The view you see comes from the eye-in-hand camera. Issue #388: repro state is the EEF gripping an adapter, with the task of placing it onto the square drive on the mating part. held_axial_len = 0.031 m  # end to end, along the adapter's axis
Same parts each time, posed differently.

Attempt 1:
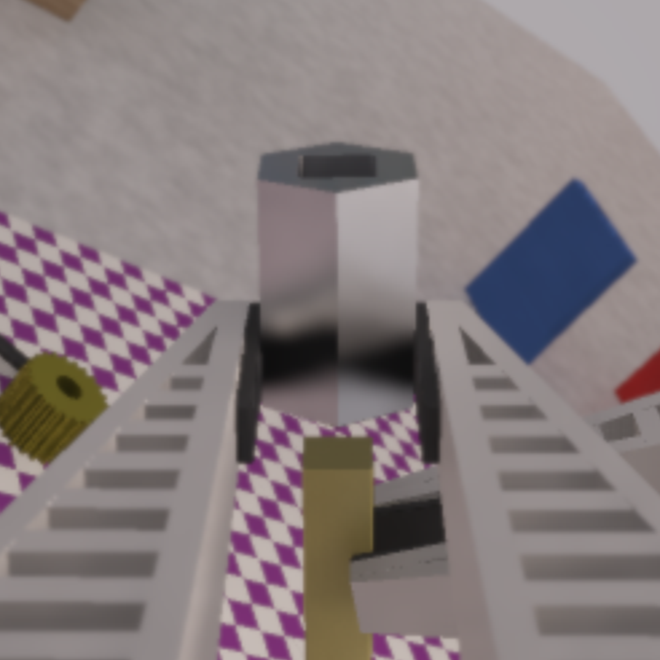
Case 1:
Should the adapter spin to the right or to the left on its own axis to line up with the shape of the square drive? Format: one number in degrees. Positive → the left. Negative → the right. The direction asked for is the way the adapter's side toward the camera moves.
0

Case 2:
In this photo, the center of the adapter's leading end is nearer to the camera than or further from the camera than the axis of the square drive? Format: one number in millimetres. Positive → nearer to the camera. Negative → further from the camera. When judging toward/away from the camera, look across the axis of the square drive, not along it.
0.0

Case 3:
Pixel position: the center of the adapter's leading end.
(337, 390)

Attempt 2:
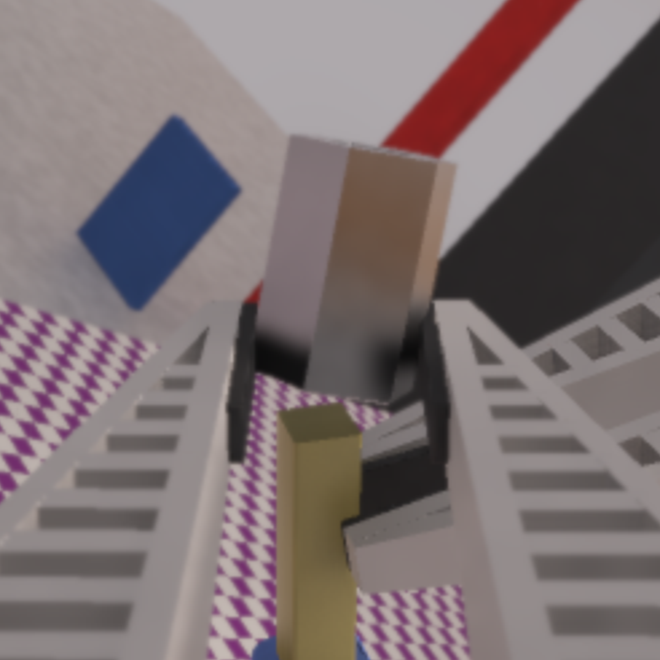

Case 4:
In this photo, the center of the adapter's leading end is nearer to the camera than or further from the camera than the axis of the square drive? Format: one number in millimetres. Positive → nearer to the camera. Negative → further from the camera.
3.0

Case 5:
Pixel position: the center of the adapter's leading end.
(330, 380)

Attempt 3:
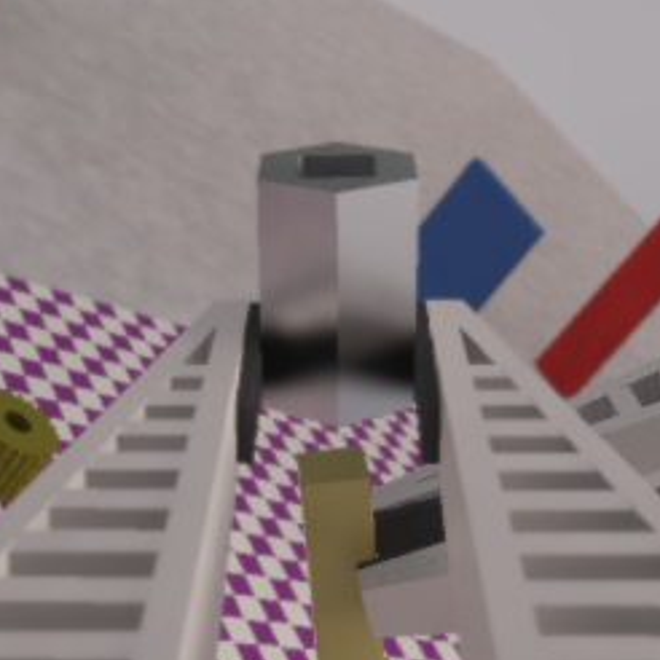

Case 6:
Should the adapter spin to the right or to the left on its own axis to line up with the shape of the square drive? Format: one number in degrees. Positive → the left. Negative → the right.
-6

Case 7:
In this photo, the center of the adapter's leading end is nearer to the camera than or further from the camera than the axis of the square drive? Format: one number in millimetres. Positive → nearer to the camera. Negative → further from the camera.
2.5

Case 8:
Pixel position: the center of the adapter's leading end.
(337, 390)

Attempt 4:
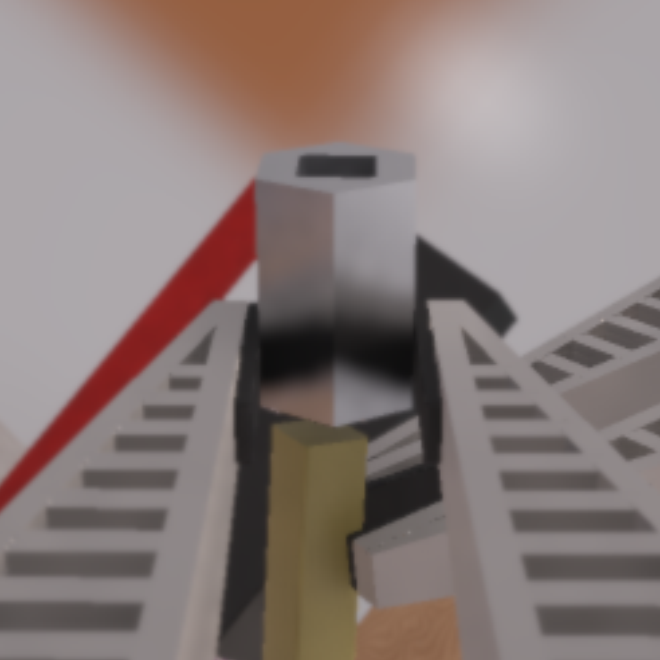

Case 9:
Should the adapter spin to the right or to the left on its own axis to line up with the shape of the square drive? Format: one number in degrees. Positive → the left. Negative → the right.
-32

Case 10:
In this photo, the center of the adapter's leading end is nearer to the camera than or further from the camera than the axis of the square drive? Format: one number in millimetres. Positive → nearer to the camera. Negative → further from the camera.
-3.0

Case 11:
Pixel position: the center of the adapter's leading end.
(337, 390)

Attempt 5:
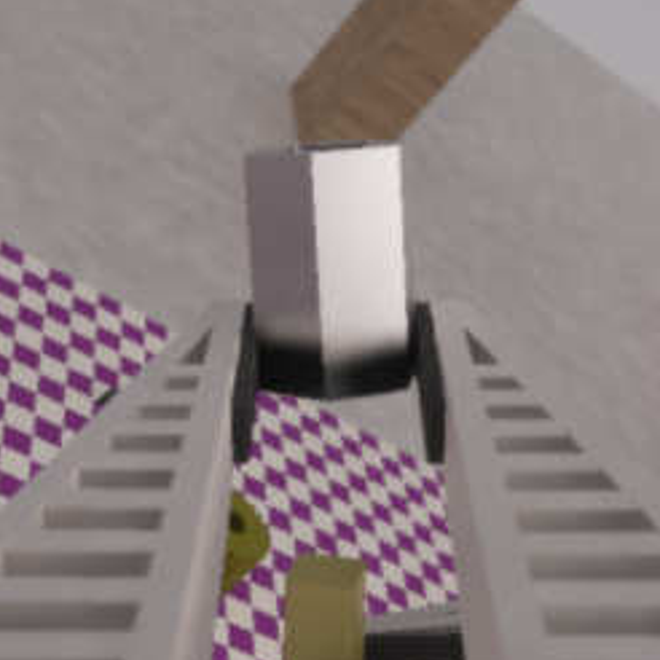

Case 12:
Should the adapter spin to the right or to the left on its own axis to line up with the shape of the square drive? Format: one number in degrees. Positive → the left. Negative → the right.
4

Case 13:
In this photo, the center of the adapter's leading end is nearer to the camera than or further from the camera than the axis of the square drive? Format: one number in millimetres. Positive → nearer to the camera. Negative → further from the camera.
-1.4

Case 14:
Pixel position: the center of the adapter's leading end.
(339, 382)

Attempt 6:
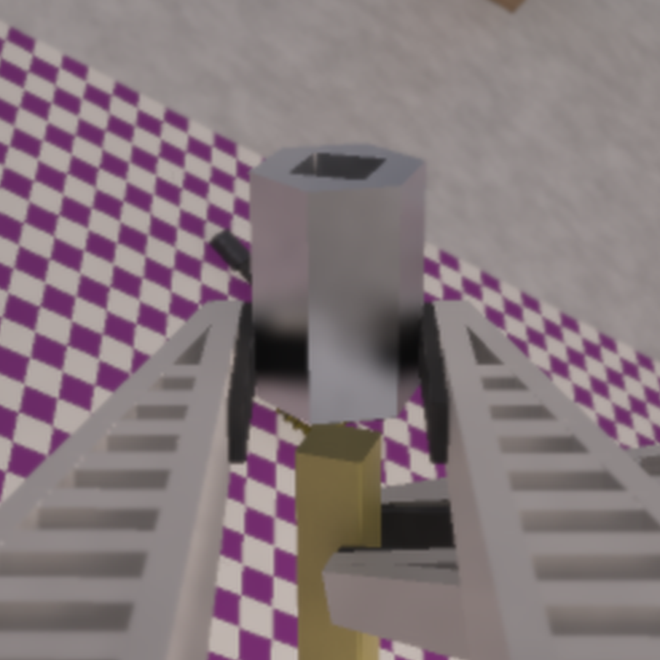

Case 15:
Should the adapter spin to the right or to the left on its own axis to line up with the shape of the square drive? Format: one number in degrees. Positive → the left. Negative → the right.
0

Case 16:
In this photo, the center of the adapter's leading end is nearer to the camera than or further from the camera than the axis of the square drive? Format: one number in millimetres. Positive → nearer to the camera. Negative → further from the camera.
0.1

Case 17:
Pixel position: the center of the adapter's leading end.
(338, 390)

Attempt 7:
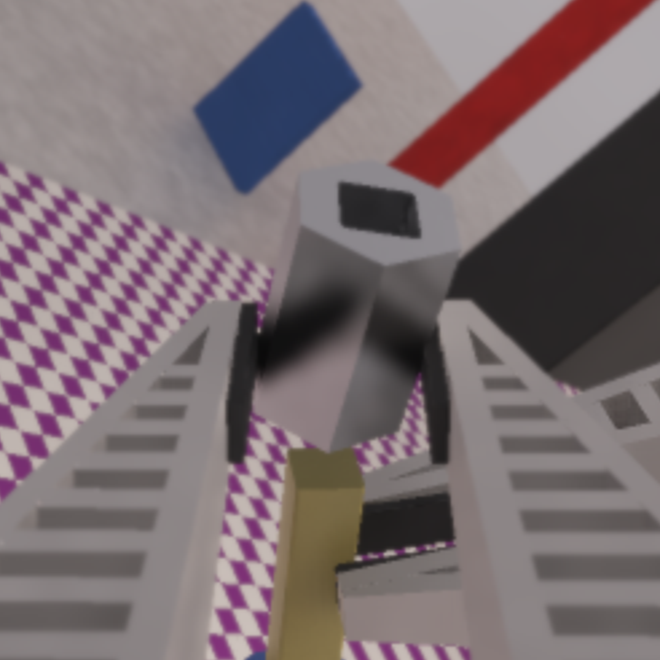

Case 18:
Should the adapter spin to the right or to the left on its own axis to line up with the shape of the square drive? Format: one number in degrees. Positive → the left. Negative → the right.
-6

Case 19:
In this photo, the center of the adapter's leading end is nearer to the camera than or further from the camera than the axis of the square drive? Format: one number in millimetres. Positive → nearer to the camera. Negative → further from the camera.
-1.8

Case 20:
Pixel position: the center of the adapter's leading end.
(324, 395)

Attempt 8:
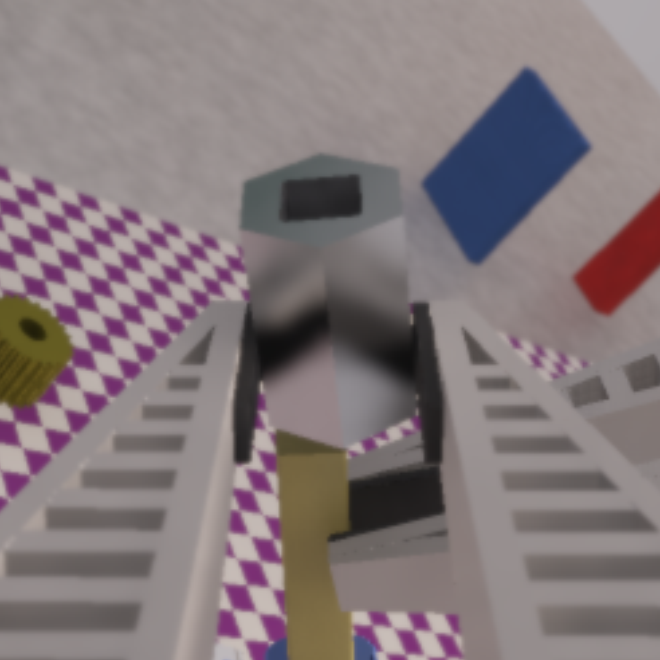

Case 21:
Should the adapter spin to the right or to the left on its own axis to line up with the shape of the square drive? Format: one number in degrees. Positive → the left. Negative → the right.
-3

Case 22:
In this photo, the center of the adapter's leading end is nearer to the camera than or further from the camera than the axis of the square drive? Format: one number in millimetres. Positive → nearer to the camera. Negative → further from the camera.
-0.2

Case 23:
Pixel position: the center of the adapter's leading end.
(342, 395)
